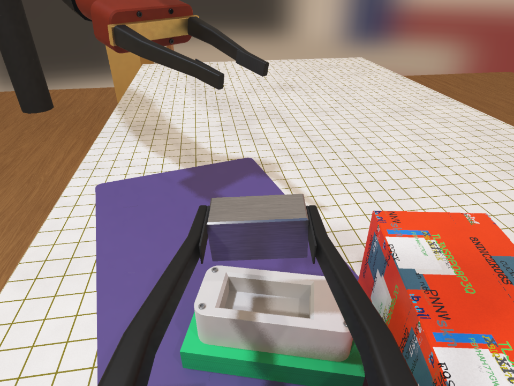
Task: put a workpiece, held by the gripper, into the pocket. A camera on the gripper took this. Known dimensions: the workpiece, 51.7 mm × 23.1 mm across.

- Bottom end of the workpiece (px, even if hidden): [259, 245]
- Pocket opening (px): [266, 293]
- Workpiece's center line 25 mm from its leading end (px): [257, 211]
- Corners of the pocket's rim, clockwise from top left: [228, 274], [311, 283], [310, 316], [219, 305]
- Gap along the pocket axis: 36.5 mm
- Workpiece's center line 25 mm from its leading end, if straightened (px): [259, 209]
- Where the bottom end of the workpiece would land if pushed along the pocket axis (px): [259, 290]
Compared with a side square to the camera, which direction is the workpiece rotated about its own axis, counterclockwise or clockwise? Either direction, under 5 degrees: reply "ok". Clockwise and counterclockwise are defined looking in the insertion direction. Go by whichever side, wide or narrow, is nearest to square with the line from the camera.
ok
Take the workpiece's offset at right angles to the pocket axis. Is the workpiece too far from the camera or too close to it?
Too far from the camera, by 2.3 mm.
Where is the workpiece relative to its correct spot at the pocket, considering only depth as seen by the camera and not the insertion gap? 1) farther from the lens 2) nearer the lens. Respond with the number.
1
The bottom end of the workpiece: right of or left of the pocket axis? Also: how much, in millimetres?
Left, 4.5 mm
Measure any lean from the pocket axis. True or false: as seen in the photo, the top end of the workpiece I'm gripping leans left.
True
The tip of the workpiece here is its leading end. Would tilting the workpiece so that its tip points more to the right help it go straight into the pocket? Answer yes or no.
no
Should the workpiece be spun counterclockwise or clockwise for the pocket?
Clockwise
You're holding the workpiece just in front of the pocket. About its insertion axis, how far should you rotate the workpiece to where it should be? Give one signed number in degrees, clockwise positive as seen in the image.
+8°
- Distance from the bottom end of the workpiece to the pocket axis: 5.1 mm
